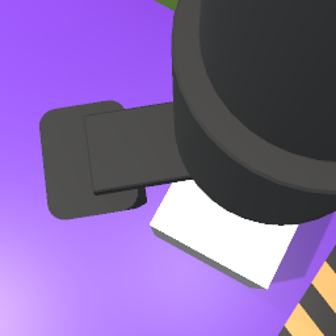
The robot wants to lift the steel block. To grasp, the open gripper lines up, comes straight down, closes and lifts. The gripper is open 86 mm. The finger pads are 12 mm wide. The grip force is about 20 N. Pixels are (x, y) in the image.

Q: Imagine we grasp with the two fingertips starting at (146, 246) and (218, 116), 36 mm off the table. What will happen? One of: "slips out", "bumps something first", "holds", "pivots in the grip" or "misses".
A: pivots in the grip
